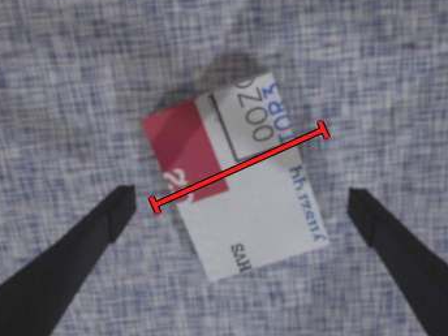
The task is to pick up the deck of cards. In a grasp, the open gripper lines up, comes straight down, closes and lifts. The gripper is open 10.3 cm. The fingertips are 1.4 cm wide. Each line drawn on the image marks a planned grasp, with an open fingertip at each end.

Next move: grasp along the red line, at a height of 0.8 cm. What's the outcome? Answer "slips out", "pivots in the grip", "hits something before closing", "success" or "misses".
success
